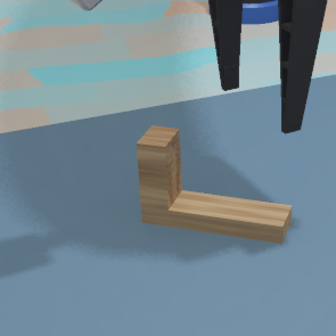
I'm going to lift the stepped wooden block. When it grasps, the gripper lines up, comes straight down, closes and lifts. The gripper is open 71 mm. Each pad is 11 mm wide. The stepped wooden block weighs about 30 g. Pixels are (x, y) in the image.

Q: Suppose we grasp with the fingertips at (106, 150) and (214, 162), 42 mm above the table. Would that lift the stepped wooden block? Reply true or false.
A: true
